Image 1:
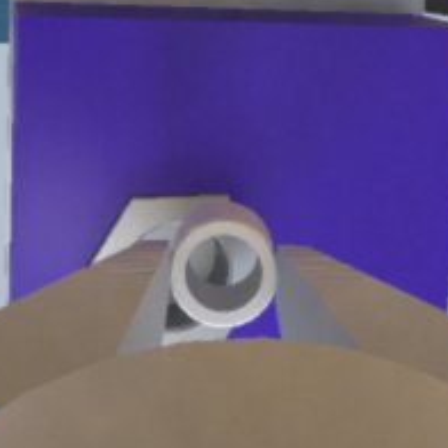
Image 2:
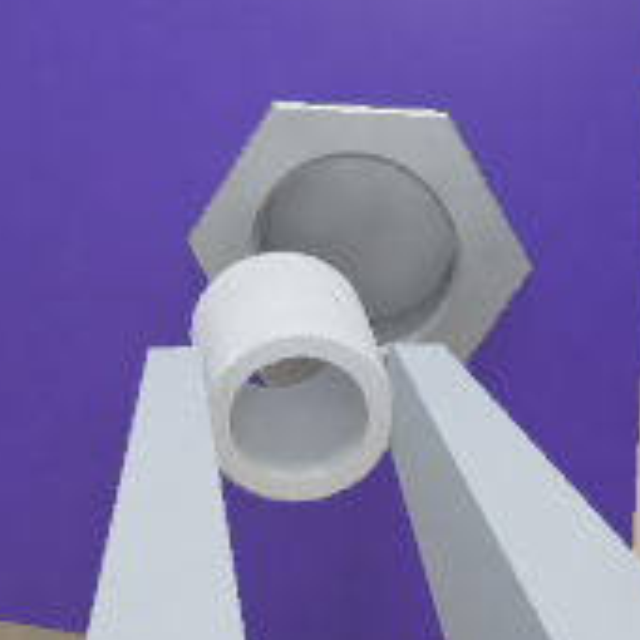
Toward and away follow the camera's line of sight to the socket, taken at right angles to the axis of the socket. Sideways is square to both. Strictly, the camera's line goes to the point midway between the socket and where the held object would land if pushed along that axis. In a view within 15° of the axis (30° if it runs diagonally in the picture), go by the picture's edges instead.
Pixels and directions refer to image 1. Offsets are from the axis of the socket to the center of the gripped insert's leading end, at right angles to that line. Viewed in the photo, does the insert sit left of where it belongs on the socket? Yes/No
No

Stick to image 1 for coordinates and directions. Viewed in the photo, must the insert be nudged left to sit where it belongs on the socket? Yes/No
Yes

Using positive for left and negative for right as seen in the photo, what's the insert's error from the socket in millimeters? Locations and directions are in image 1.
-12.5 mm

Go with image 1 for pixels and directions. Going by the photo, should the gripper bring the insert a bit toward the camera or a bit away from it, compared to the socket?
A bit away from the camera, 3.0 mm.

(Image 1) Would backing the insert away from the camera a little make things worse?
No

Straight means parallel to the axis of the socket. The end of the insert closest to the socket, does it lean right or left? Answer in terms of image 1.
It leans right.

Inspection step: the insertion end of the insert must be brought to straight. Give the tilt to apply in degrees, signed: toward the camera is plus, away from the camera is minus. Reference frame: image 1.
15°
